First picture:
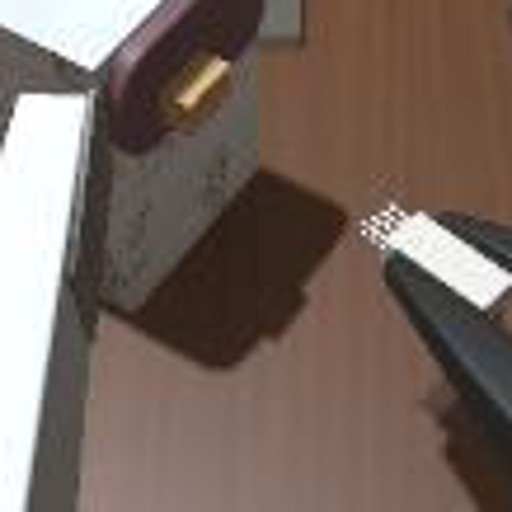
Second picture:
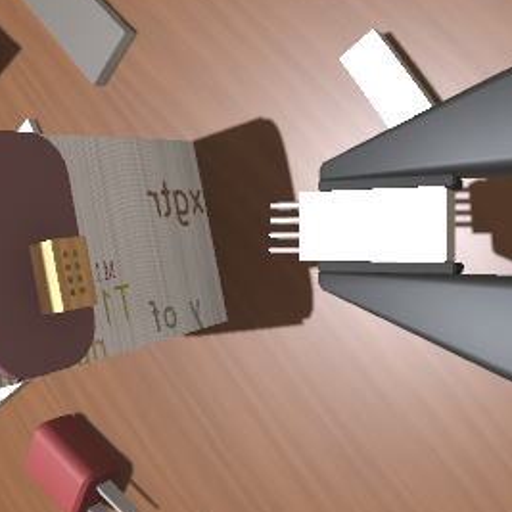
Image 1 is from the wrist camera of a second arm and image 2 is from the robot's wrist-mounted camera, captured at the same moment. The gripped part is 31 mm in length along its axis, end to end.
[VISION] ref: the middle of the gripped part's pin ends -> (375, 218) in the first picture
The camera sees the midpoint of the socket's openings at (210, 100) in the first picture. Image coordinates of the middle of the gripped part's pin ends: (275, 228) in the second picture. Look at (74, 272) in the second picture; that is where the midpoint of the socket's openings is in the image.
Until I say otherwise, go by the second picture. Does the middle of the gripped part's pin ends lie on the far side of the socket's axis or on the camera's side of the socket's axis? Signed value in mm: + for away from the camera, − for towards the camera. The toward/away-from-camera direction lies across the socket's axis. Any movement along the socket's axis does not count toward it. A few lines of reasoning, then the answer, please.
The second picture: tip at (275, 228), socket at (74, 272)
The first picture: tip at (375, 218), socket at (210, 100)
Let g be the gap along the axis, d the offset away from the second picture's camera, and s the offset downward in the second picture
s ≈ 0.2 mm
In the second picture it looks 35.2 mm out along the axis: 0.64 g + 0.77 d = 35.2
In the first picture it looks 40.7 mm out along the axis: 0.91 g + 0.36 d - 0.23 s = 40.7
Solving: g = 39.8 mm, d = 12.7 mm
So: +12.7

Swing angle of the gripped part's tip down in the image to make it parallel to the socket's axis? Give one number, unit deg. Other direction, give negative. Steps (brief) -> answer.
Tip at (275, 228)
30 mm back along its center line: (442, 225)
If it were straight, that would be at (437, 193)
The difference has a component of 32.7 px down in the image
At about 6.6 px/mm, that's 32.7 / 6.6 = 5.0 mm
Its back end leans asin(5.0 / 30) = 10° that way, so its tip points up in the image
So: +10

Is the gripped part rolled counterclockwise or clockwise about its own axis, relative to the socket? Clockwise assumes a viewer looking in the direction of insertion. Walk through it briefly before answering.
Across its tip, its midline runs from (274, 252) to (275, 204)
Matched to the socket, that would run from (276, 252) to (273, 204)
So it's rolled about 7° clockwise
So: Clockwise
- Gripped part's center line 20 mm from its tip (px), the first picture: (451, 272)
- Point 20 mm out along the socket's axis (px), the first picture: (291, 139)
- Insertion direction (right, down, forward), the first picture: [-0.85, -0.40, 0.36]
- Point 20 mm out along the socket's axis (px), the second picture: (144, 256)
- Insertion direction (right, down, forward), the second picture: [-0.76, 0.14, 0.63]
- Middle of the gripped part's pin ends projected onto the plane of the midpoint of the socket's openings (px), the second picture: (118, 263)
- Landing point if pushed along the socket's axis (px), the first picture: (215, 138)

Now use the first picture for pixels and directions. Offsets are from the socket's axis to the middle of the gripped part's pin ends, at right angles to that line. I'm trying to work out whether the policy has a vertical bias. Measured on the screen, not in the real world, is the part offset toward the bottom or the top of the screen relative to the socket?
Bottom

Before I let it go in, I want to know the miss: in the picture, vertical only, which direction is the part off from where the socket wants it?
Down
